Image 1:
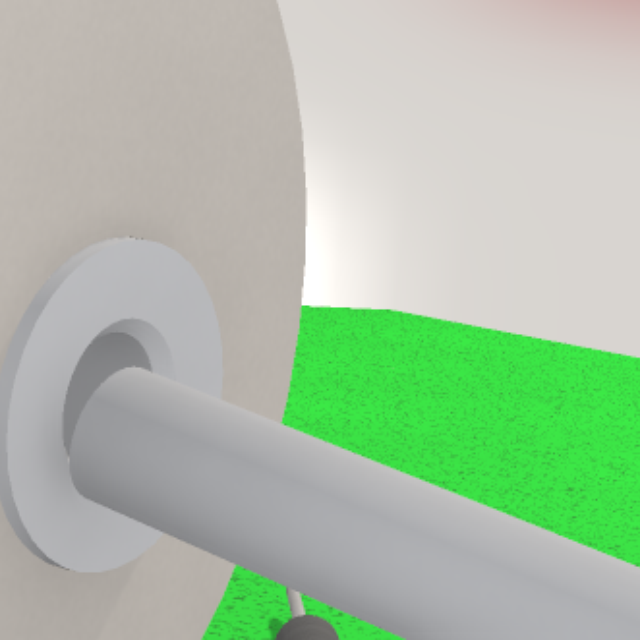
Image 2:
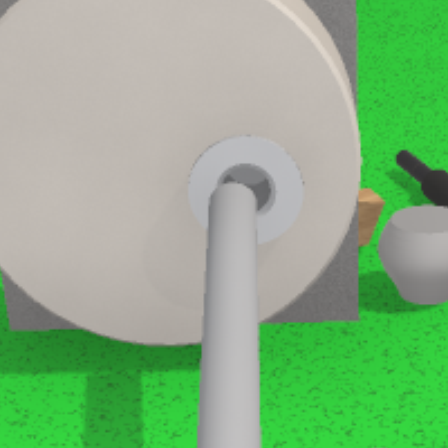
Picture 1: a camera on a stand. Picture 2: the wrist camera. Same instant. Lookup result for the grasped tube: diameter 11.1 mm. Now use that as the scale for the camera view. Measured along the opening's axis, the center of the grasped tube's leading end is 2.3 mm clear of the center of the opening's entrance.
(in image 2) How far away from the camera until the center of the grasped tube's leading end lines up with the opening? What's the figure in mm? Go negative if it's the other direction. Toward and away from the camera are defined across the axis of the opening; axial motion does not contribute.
-2
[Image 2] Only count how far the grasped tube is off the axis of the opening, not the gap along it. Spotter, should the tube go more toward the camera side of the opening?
Yes
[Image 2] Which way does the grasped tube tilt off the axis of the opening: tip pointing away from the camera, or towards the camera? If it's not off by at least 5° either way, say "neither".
towards
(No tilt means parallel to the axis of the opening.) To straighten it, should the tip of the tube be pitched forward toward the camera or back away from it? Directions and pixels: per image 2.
The tip should be pitched back away from the camera.
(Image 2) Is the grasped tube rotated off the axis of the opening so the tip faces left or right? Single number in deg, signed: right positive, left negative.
-3
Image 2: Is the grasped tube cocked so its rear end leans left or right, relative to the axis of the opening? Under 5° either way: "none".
none
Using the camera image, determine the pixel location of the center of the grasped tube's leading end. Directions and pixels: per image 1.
x=116, y=433
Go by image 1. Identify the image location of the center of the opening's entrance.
x=120, y=405
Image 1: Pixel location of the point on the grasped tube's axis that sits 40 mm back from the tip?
x=543, y=613
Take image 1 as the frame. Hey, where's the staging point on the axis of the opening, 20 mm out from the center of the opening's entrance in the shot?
x=322, y=449
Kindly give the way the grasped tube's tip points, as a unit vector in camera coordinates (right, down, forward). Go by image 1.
[-0.82, -0.25, 0.51]
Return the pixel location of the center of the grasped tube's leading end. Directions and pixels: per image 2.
x=232, y=203
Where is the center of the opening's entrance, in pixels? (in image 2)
x=245, y=192
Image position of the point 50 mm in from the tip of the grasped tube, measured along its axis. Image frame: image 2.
x=230, y=330
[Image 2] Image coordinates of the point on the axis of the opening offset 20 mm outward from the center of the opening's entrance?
x=242, y=225
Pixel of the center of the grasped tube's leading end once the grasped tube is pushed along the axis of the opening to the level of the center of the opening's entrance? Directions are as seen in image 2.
x=233, y=199
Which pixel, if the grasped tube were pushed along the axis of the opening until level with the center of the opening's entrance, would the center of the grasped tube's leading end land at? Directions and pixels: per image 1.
x=94, y=428
